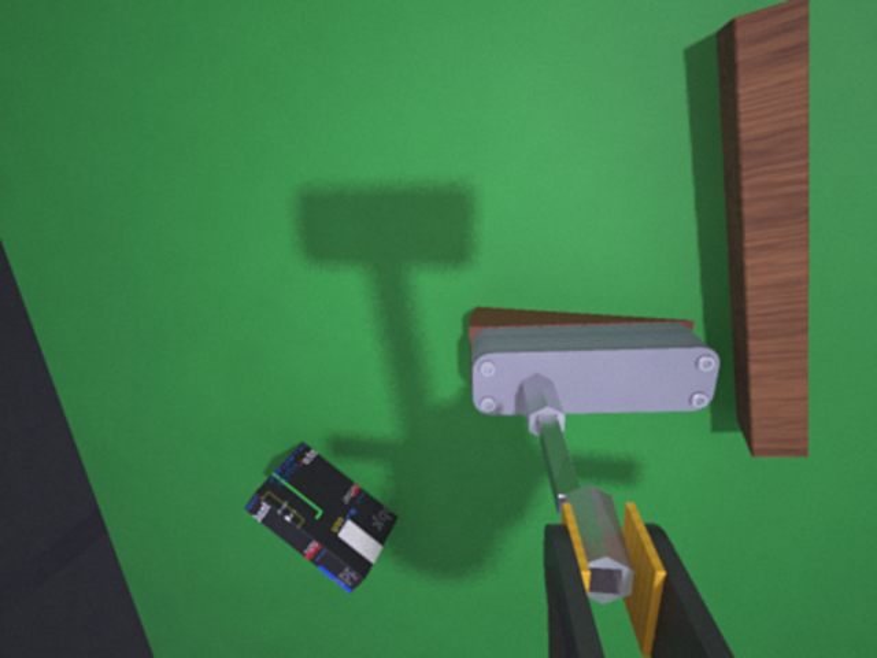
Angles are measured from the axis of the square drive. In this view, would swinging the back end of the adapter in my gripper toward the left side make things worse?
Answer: Yes
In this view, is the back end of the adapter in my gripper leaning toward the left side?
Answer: Yes
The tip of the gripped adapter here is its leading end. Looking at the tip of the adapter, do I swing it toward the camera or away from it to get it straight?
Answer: Toward
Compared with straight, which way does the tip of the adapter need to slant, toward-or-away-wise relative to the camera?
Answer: Toward the camera
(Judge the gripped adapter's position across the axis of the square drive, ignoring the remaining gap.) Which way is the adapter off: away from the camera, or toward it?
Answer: toward
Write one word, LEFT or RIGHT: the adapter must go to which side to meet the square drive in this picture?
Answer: LEFT
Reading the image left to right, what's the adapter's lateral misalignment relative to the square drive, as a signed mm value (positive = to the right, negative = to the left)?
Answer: +4.1 mm
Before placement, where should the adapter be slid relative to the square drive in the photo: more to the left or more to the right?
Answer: It should be slid more to the left.
